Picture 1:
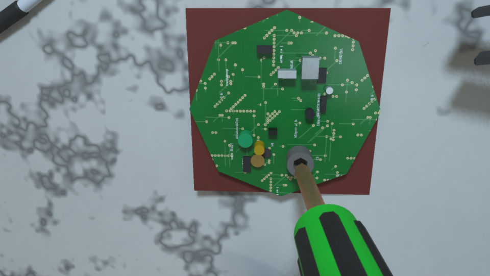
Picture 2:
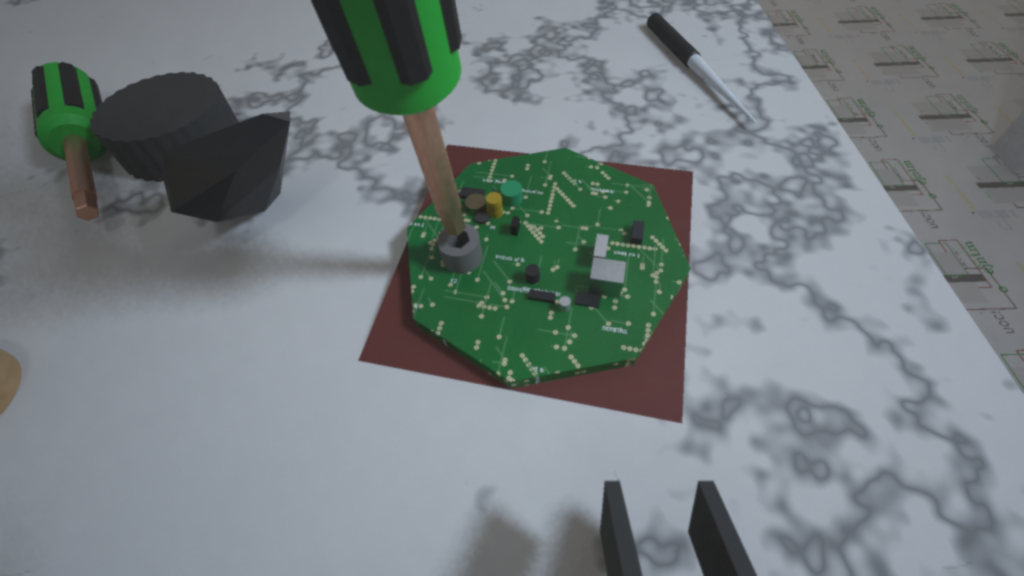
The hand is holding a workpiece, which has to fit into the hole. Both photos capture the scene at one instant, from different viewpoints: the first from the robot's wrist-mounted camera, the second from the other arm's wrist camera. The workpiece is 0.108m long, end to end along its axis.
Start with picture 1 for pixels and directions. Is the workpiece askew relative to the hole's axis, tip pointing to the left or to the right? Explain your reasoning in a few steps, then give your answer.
Tip at (301, 169)
50 mm back along its center line: (323, 225)
If it were straight, that would be at (312, 225)
The difference has a component of 10.4 px to the right
At about 2.81 px/mm, that's 10.4 / 2.81 = 3.7 mm
Its back end leans asin(3.7 / 50) = 4° that way, so its tip points to the left
Answer: left
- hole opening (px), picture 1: (300, 164)
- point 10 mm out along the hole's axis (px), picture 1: (302, 173)
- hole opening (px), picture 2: (458, 239)
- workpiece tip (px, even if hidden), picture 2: (454, 227)
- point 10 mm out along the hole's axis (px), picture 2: (452, 218)
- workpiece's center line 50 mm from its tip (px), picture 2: (412, 94)
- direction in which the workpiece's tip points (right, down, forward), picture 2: [0.08, 0.46, 0.88]
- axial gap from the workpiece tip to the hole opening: 5.9 mm
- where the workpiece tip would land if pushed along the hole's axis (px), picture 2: (457, 239)
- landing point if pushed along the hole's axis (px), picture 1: (300, 165)
